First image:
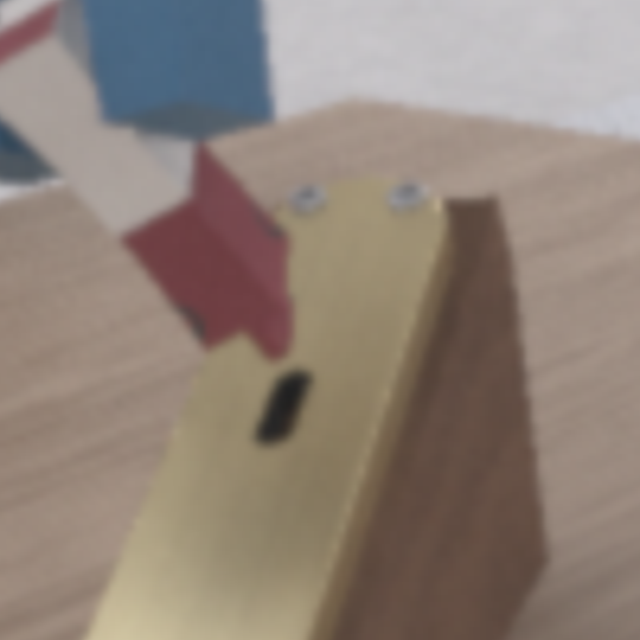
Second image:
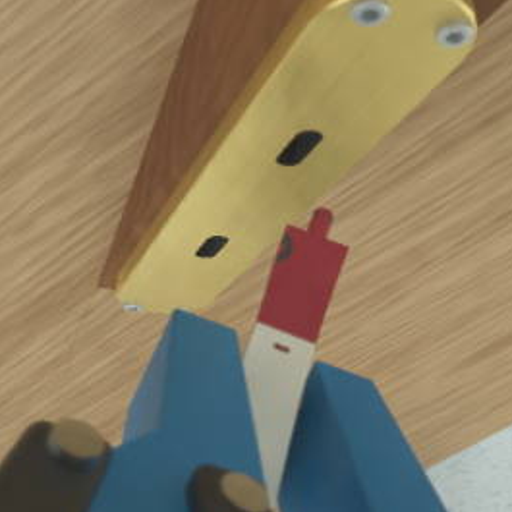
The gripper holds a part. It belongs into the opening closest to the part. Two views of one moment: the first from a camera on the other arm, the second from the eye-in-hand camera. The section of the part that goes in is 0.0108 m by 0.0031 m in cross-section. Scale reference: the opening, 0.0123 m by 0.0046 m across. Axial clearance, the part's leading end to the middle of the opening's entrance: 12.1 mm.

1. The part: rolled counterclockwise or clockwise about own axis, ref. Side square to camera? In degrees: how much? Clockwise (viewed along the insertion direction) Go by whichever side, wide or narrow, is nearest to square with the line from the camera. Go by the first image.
24° clockwise
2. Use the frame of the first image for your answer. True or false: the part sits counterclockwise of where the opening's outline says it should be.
True.
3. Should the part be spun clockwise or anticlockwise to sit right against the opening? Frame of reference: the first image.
clockwise
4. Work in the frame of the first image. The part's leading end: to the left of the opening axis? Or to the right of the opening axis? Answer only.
Right
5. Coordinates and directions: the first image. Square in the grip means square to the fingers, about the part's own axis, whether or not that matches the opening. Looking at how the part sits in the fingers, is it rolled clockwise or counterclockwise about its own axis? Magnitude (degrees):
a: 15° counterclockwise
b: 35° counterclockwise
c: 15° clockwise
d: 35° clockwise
a
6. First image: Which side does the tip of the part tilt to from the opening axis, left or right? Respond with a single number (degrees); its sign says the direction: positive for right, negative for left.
18
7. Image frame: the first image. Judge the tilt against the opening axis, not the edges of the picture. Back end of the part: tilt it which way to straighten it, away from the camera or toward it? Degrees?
Toward the camera, 8°
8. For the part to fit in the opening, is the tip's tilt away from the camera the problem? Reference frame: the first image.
No
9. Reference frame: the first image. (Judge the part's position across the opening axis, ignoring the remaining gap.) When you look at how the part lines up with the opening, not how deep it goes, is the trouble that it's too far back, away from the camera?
No
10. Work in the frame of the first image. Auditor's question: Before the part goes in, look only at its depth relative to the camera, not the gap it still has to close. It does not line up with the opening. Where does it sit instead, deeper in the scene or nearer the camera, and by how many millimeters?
Nearer the camera, 3.1 mm
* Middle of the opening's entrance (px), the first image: (283, 407)
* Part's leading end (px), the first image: (282, 331)
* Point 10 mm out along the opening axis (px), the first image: (257, 337)
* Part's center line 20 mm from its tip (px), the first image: (163, 191)
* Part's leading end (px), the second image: (319, 224)
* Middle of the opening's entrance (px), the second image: (298, 148)
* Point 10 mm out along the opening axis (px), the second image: (301, 204)
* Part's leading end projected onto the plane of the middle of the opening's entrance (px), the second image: (315, 157)
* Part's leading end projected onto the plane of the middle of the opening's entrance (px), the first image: (312, 416)
